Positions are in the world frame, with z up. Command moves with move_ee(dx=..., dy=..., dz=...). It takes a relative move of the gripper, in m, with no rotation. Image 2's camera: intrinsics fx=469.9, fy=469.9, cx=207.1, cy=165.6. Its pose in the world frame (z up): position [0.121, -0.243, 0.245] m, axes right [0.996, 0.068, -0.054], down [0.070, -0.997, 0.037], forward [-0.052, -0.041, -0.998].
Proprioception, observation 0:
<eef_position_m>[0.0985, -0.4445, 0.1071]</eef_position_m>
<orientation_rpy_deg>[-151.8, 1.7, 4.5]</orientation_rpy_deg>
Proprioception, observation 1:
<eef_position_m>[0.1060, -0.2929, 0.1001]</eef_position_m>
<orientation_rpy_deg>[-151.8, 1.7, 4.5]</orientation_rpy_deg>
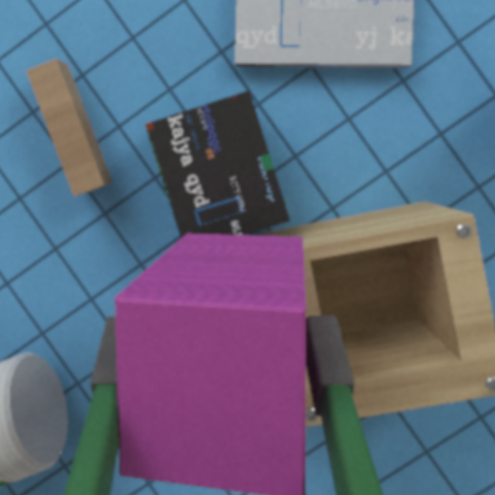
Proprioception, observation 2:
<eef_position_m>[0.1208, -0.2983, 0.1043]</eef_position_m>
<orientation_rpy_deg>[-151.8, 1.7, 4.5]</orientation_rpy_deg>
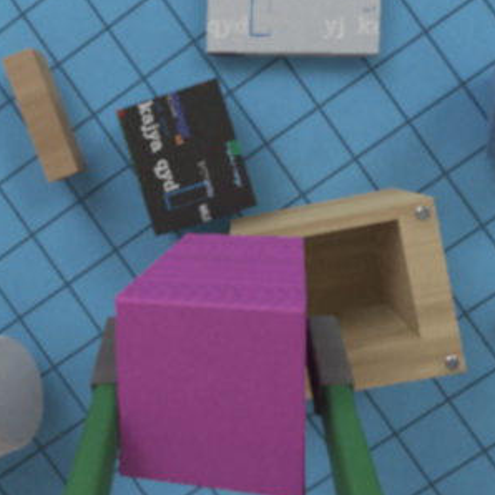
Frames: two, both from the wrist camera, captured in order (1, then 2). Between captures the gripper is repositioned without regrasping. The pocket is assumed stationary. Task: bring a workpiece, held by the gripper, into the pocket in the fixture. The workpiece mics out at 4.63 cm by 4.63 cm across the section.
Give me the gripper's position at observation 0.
[0.0985, -0.4445, 0.1071]
